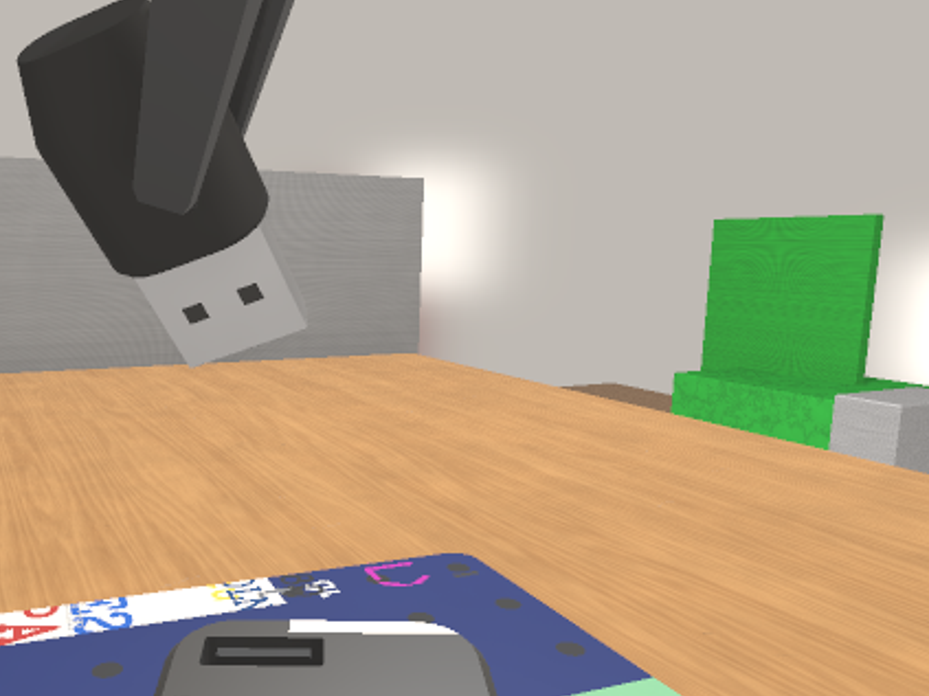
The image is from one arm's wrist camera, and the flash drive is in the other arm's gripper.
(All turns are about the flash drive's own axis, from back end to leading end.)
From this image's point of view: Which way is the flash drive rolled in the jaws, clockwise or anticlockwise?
Clockwise
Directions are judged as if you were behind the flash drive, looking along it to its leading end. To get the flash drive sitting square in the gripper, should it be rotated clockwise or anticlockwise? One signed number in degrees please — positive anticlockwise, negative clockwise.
5
